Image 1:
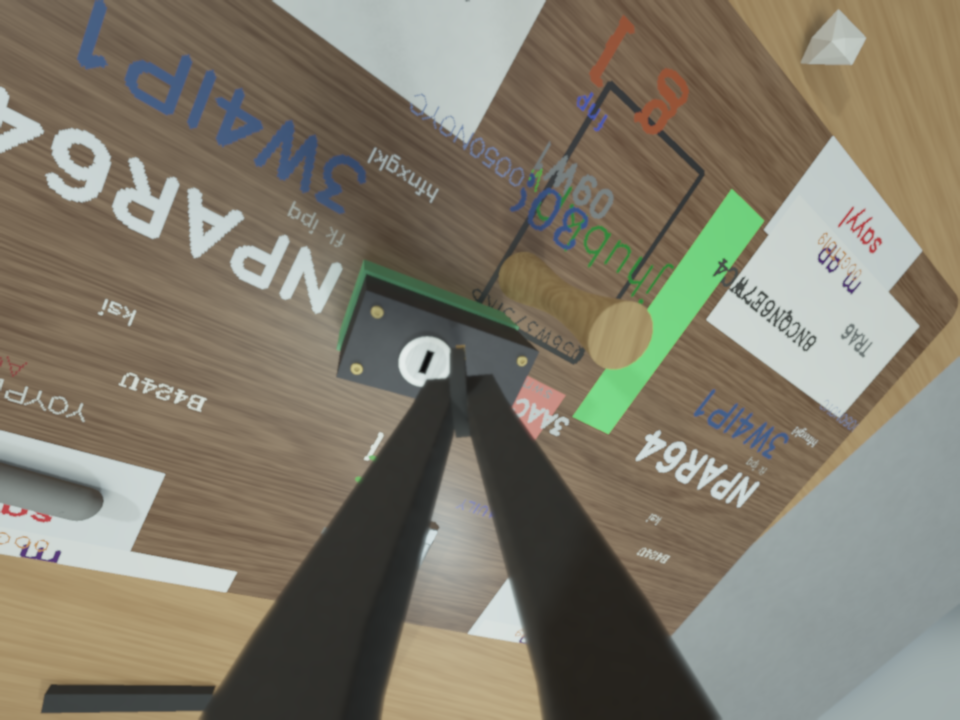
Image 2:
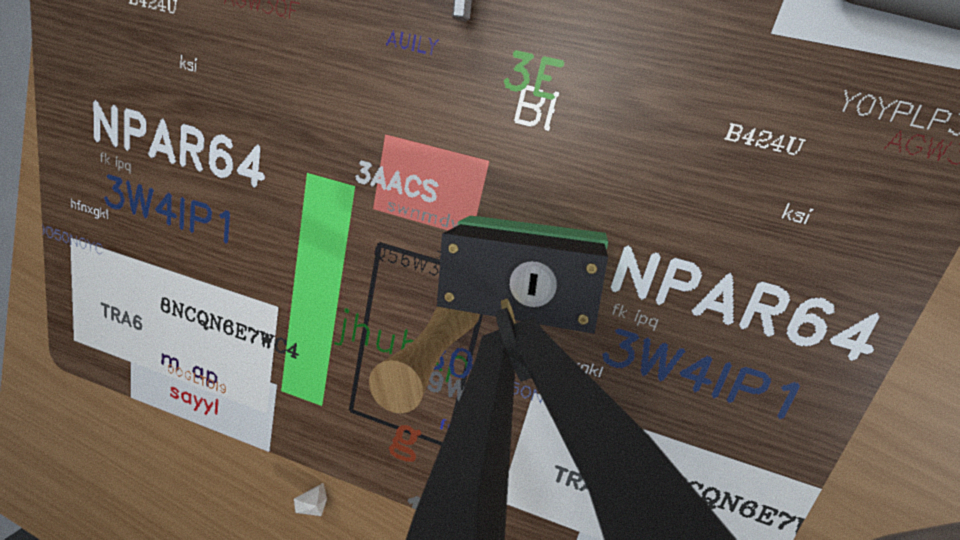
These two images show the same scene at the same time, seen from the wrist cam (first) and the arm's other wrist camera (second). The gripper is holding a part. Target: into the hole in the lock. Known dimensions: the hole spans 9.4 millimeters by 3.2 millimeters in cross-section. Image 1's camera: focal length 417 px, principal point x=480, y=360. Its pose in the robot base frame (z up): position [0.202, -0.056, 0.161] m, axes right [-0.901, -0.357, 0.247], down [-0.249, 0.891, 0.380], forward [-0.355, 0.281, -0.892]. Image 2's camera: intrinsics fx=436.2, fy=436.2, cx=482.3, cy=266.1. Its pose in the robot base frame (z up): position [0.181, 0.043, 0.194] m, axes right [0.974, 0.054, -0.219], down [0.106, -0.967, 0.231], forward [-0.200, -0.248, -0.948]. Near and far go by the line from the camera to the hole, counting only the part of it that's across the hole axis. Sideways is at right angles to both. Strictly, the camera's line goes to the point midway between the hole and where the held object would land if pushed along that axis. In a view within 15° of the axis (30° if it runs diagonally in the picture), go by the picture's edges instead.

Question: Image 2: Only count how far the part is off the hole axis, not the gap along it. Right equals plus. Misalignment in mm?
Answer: -5.3 mm
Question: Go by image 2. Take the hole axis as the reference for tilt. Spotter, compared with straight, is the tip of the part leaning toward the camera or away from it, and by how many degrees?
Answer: Away from the camera, 5°
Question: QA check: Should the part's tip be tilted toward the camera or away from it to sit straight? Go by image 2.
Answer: The tip should be tilted 5° toward the camera.
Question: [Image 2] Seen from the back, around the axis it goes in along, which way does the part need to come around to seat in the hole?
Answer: Clockwise
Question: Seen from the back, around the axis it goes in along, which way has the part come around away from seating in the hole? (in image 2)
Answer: Counterclockwise
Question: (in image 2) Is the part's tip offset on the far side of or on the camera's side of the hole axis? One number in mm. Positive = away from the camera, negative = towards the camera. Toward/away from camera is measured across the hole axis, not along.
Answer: 12.0
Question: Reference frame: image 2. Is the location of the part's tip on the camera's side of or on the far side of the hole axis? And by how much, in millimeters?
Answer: Far side, 12.0 mm
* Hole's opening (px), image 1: x=426, y=362
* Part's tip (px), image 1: x=461, y=348
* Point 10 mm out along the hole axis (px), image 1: x=430, y=373
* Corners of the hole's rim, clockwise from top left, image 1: x=426, y=349, x=435, y=351, x=425, y=375, x=417, y=372
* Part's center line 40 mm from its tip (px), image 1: x=460, y=396
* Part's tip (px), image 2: x=507, y=307
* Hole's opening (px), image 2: x=532, y=284
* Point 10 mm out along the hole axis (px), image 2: x=529, y=291
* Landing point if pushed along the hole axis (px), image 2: x=509, y=304
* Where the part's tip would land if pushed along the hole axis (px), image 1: x=458, y=344
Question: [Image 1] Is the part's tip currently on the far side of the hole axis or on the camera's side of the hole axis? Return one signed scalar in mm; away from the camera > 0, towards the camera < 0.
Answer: -1.0
